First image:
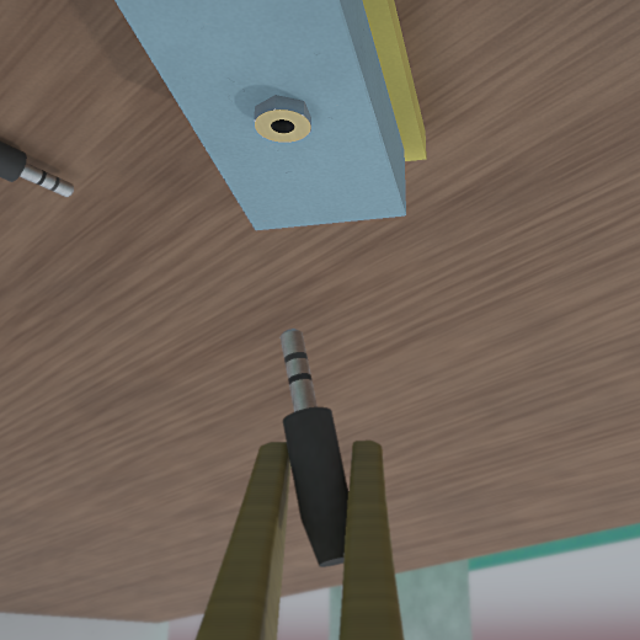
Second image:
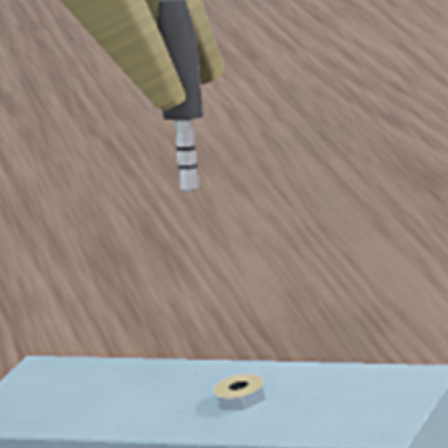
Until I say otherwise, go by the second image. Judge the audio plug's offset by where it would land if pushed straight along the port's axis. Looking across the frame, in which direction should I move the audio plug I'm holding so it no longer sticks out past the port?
To the right.
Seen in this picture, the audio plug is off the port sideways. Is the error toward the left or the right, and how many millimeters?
Toward the left, 0.7 mm
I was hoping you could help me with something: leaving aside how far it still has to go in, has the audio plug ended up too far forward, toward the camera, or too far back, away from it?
back
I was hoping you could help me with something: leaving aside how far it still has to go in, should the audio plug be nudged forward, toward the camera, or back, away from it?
forward
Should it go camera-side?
Yes.
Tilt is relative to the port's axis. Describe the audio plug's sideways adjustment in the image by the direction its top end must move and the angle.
Left, 7°
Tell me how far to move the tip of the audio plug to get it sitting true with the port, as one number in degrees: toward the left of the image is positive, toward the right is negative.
-7°
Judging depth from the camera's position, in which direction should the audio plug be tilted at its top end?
Toward the camera's position
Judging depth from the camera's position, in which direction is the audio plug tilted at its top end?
Away from the camera's position
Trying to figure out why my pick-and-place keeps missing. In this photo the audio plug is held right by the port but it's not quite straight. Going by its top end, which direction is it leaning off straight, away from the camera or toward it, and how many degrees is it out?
Away from the camera, 9°
